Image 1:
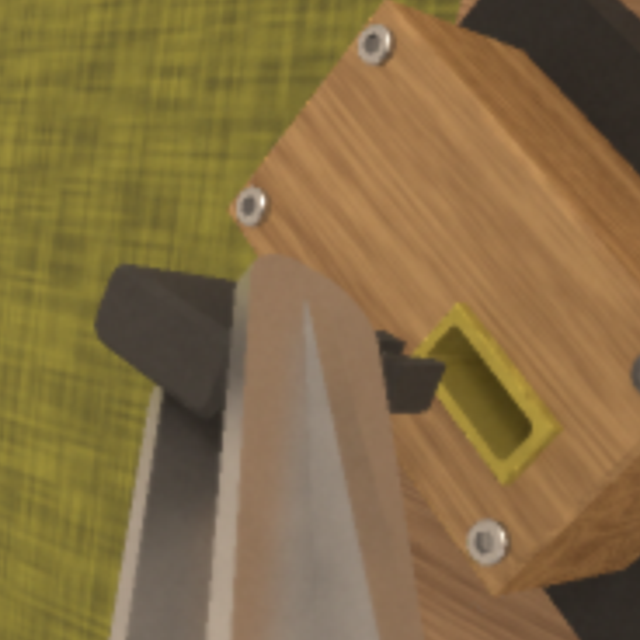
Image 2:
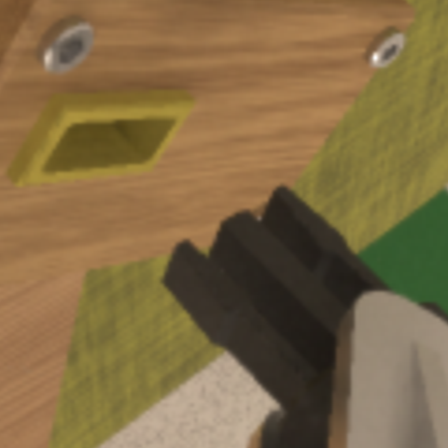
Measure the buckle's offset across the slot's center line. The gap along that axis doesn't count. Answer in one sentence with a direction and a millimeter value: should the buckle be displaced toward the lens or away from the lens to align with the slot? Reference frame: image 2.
It should be displaced 4.4 mm toward the lens.

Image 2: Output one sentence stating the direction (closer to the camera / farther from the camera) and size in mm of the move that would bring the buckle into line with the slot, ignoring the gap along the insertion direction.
Move it 4.4 mm closer to the camera.

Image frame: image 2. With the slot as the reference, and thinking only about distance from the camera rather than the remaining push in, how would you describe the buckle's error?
Further from the camera than the target

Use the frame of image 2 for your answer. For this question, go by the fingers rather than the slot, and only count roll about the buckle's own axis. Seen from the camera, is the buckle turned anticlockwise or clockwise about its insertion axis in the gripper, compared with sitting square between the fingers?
Anticlockwise

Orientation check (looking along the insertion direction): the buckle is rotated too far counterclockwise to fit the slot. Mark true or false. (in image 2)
True

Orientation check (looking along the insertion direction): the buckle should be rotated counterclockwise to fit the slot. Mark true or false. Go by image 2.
False

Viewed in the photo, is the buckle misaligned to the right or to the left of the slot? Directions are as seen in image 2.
Right

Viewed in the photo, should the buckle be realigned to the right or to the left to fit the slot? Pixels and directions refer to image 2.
Left
